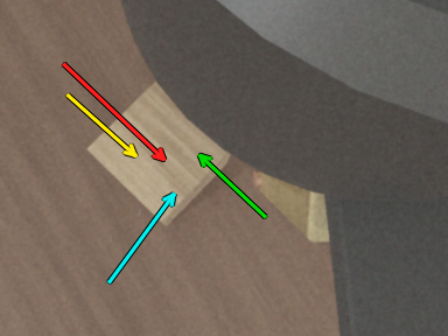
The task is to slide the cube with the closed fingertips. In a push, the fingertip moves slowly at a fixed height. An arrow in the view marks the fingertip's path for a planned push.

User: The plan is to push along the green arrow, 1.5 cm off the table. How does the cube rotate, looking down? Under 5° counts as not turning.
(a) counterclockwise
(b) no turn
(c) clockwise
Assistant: a
